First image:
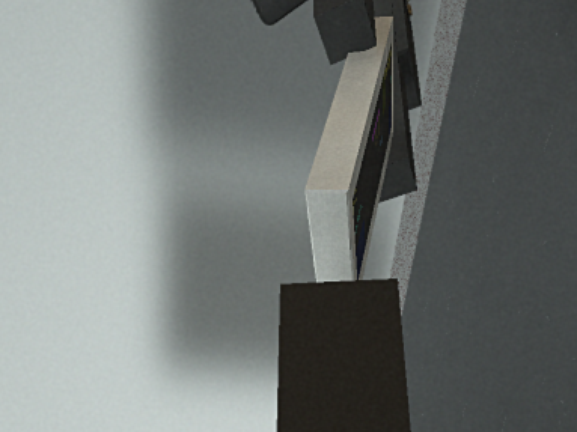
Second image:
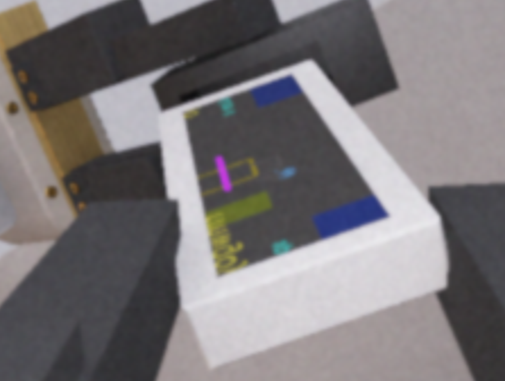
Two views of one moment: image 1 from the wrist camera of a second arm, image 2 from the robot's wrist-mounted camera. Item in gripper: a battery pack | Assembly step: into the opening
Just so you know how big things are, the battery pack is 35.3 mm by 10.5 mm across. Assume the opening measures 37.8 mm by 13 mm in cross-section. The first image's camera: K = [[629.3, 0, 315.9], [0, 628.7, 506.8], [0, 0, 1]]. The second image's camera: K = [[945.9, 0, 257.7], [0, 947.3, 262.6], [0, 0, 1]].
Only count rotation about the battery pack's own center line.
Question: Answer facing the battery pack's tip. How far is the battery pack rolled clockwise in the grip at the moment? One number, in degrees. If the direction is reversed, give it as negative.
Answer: 14
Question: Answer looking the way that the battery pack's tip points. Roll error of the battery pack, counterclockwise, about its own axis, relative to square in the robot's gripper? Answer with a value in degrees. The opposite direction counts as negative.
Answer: 14
